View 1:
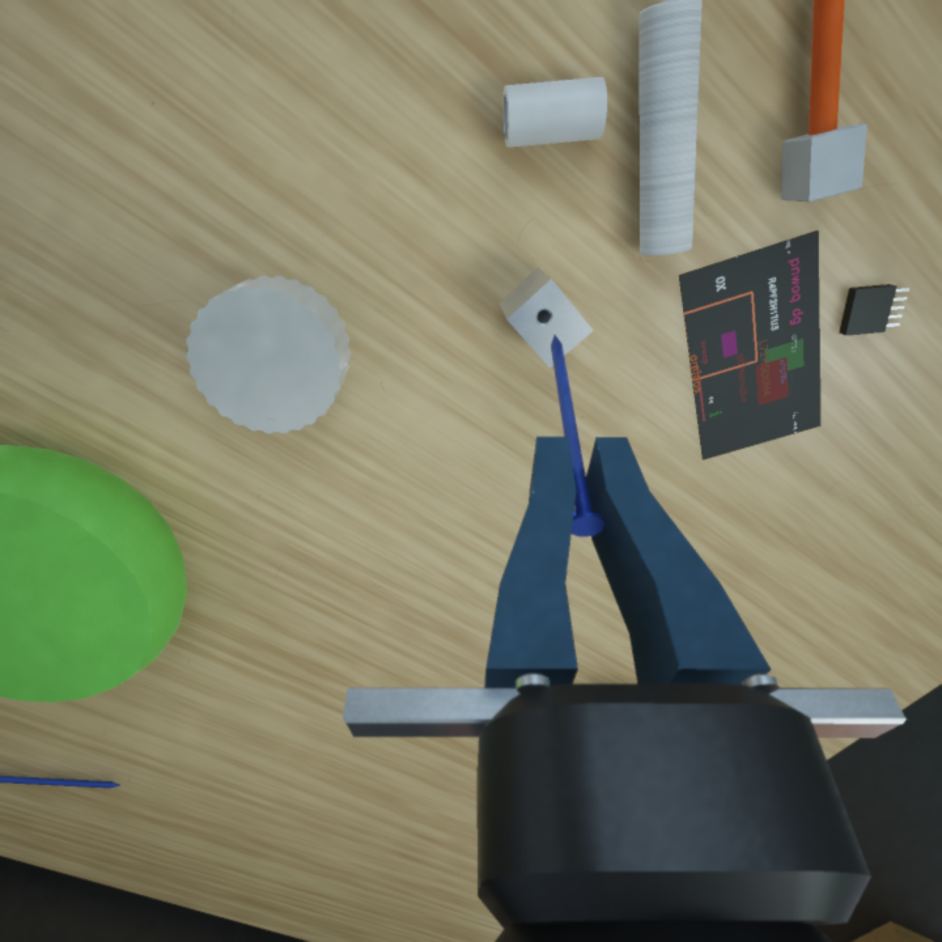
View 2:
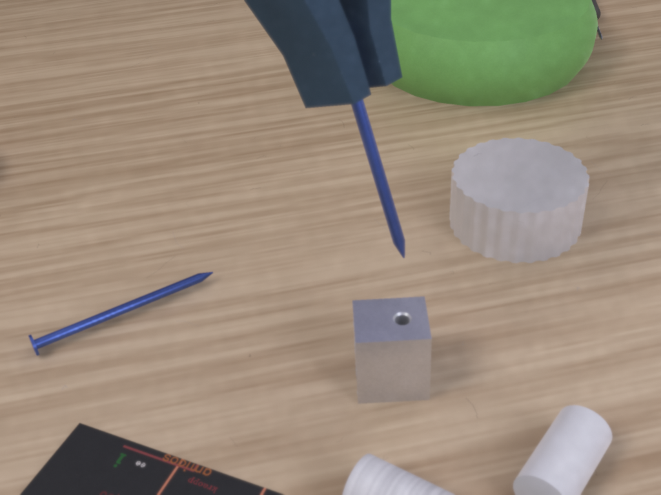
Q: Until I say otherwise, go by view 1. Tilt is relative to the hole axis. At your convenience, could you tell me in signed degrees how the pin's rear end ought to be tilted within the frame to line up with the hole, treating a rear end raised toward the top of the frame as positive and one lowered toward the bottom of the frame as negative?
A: +22°
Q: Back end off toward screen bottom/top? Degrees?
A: Toward screen bottom, 22°
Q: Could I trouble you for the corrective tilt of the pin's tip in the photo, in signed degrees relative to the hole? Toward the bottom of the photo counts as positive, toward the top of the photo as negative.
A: +22°
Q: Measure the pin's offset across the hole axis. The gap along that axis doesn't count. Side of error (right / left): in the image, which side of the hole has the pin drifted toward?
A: Left
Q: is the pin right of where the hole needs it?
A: no
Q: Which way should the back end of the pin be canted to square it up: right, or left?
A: It should be canted right.
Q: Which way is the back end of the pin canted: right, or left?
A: It's canted left.
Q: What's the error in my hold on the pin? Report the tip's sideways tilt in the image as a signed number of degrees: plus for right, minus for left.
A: 3°
